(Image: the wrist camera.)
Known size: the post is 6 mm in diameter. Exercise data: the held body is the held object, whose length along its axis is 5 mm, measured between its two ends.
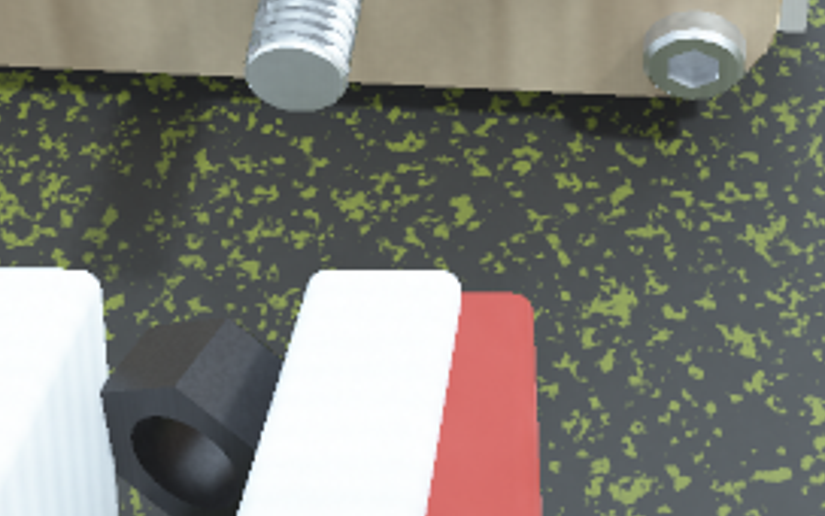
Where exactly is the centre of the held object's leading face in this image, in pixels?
(239, 389)
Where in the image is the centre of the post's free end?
(294, 79)
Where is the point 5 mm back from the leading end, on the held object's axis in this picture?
(186, 461)
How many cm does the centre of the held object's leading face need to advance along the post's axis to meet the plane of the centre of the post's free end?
1.90 cm
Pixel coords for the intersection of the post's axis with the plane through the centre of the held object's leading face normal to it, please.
(235, 366)
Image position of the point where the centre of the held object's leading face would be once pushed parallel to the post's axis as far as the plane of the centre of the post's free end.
(298, 103)
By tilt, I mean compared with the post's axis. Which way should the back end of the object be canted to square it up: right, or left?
It should be canted right.
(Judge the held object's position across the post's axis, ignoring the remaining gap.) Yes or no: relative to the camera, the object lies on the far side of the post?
Yes
